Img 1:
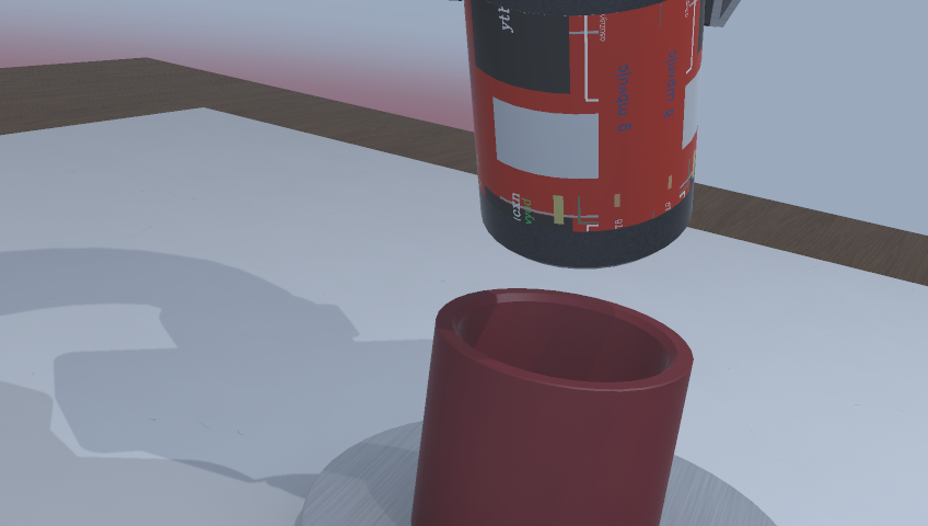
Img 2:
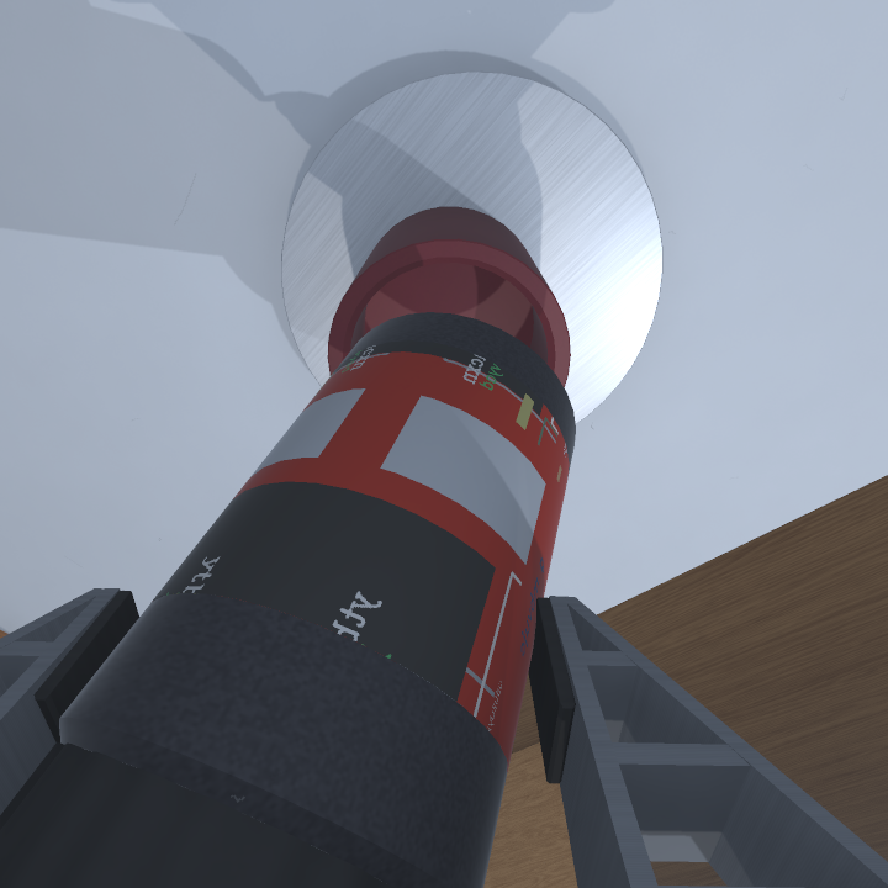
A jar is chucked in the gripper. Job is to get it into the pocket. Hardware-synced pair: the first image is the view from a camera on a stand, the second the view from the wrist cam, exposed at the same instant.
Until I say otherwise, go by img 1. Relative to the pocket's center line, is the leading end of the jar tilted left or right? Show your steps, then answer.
Leading end at [585, 210]
50 mm back along its center line: [583, 43]
If it were straight, that would be at [615, 28]
The difference has a component of 28.3 px left
At about 3.93 px/mm, that's 28.3 / 3.93 = 7.2 mm
Its tail end leans asin(7.2 / 50) = 8° that way, so its leading end points right
Answer: right
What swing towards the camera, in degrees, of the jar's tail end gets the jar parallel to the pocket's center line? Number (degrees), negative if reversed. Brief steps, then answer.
If it were straight, the jar would be seen about 76° from end-on
It's seen about 56° from end-on
Its tail end leans 76 - 56 = 20° closer to the camera, so its leading end points farther from the camera
Answer: -20
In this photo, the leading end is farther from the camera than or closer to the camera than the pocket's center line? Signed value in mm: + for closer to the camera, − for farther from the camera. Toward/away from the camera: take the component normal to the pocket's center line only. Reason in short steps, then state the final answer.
Img 1: leading end at [585, 210], pocket at [564, 333]
Img 2: leading end at [455, 415], pocket at [448, 367]
Let g be the gap along the axis, d the offset away from img 1's camera, and s the offset to the right in img 1
s ≈ 0.3 mm
In img 1 it looks 34.3 mm out along the axis: 0.93 g + 0.36 d = 34.3
In img 2 it looks 11.7 mm out along the axis: 0.39 g - 0.79 d + 0.47 s = 11.7
Solving: g = 35.7 mm, d = 3.0 mm
Answer: -3.0
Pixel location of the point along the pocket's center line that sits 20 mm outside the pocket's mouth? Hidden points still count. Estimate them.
[575, 267]
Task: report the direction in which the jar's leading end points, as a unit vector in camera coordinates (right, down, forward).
[0.08, 0.80, 0.59]
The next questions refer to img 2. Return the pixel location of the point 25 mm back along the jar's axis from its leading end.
[420, 490]
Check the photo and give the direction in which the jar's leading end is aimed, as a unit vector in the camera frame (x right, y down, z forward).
[0.31, -0.66, 0.68]
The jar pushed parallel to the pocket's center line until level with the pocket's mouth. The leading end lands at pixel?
[454, 359]
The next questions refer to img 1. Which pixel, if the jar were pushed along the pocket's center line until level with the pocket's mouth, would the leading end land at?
[565, 329]
